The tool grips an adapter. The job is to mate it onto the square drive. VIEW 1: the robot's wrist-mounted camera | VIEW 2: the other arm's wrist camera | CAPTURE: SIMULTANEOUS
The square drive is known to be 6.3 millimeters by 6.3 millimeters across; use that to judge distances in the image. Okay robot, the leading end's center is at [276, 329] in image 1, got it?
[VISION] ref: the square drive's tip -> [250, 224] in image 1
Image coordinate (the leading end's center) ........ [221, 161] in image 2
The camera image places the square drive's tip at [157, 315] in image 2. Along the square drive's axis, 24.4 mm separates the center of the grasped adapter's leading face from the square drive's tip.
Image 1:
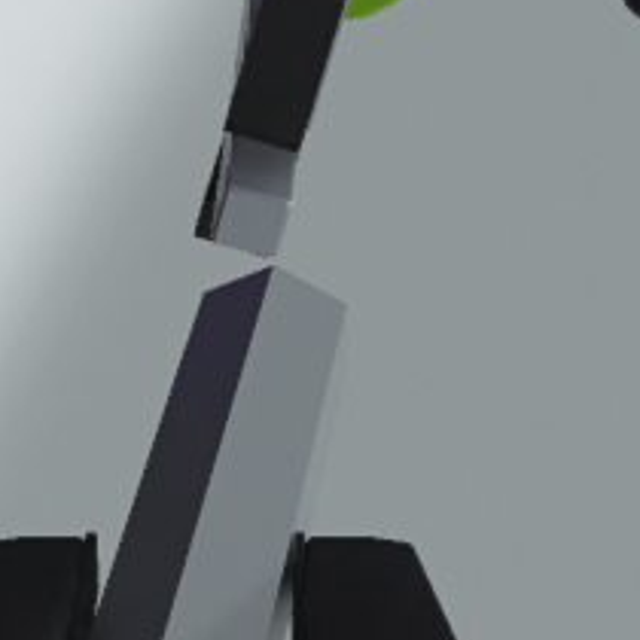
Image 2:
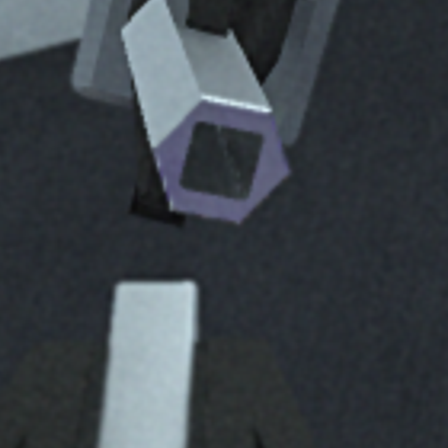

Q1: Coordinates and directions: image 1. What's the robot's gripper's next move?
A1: Swing the adapter's back end 7° to the right and 6° nearer to the camera, pivoting on its leading end. Turn it 15° clockwise, as seen from its back end. Shift the adapter 3.1 mm to the left and 4.6 mm further from the camera. Then guide it straight on.
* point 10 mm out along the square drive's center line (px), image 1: [244, 281]
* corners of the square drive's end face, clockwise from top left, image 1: [228, 191], [288, 206], [272, 256], [214, 242]
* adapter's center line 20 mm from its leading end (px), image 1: [229, 497]
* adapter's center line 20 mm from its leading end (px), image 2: [198, 99]
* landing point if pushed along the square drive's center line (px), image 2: [220, 289]
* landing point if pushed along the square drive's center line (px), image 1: [288, 183]
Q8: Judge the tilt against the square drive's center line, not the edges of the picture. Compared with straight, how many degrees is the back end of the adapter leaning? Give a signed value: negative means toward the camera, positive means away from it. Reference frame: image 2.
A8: +6°
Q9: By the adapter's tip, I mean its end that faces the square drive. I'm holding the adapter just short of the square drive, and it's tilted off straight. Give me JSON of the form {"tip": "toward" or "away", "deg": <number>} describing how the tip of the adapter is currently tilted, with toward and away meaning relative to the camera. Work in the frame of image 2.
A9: {"tip": "toward", "deg": 6}
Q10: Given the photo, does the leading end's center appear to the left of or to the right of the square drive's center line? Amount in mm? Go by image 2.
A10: 4.9 mm right
